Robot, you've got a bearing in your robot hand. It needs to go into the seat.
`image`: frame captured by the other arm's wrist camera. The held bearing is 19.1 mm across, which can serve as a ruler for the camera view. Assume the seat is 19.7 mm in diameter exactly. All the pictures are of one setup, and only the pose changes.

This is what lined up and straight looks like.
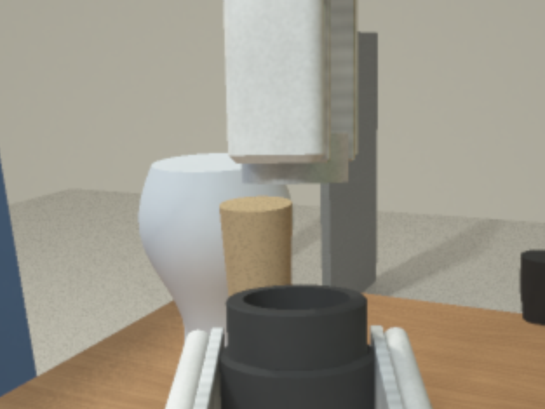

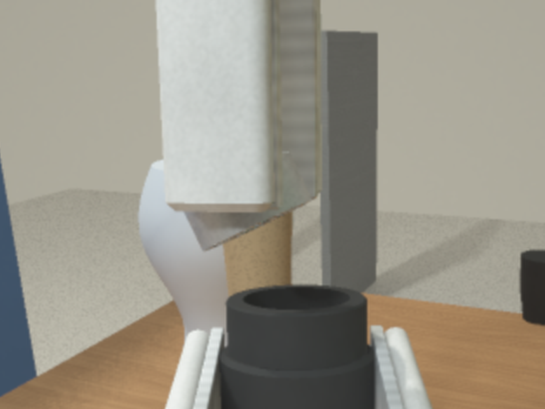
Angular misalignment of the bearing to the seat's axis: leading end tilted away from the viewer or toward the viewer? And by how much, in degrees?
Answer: Toward, 7°

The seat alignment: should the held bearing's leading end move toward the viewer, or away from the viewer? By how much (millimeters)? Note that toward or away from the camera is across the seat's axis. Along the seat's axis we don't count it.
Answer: Away, 14.0 mm
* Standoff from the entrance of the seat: 14.7 mm

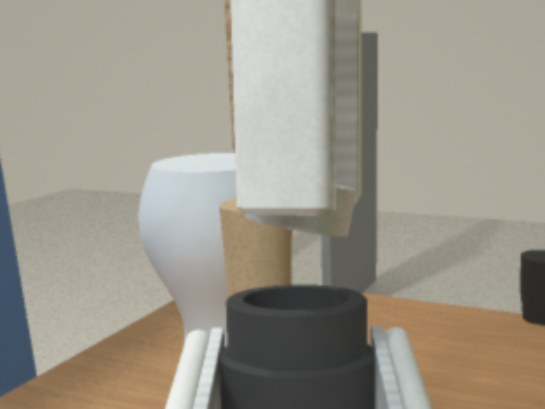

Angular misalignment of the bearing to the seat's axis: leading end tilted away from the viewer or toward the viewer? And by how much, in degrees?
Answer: 0°

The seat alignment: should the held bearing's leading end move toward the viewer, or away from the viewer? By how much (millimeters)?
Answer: Toward, 2.4 mm
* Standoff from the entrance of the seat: 13.0 mm

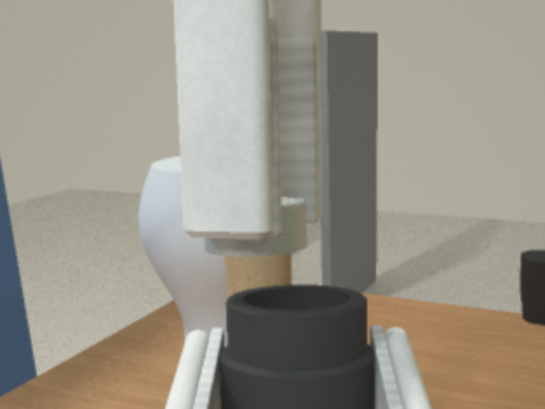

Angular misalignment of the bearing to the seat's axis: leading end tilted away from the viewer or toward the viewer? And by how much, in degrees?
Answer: Away, 3°

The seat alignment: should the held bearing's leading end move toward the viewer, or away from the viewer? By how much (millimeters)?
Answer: Toward, 3.8 mm
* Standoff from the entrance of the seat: 9.0 mm

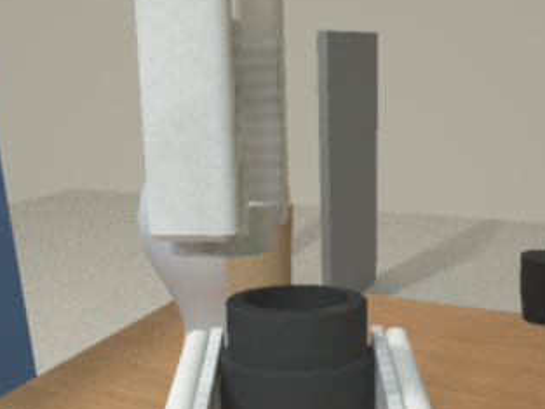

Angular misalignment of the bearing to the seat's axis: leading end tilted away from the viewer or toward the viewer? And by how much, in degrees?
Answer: 0°

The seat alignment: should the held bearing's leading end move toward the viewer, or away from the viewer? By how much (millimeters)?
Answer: Toward, 3.3 mm
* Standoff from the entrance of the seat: 8.6 mm

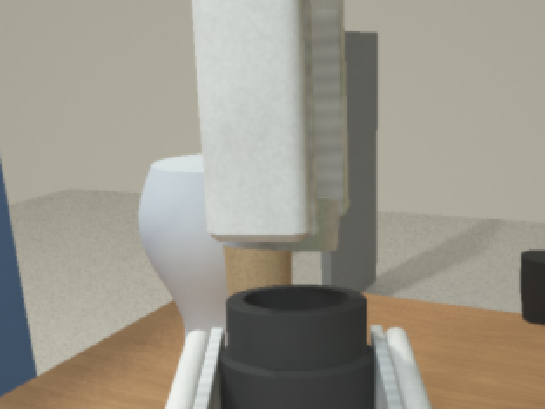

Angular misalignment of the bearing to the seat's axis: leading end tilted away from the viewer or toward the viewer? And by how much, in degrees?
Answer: Toward, 4°

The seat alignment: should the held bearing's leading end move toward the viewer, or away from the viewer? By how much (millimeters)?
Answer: Away, 9.3 mm
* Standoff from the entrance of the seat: 10.7 mm
